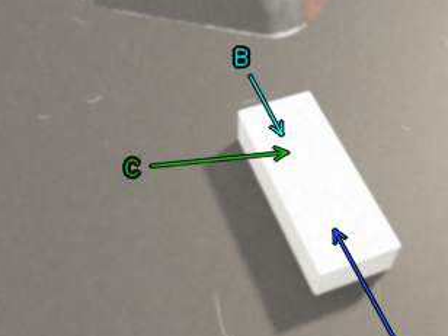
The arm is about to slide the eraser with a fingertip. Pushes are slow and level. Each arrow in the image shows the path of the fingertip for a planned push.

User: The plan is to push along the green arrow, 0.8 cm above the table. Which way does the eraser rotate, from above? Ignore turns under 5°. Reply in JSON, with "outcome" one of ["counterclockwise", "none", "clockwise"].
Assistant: {"outcome": "clockwise"}

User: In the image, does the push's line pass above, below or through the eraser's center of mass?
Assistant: Above it

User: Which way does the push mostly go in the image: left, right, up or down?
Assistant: right

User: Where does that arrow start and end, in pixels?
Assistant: From (151, 166) to (286, 152)
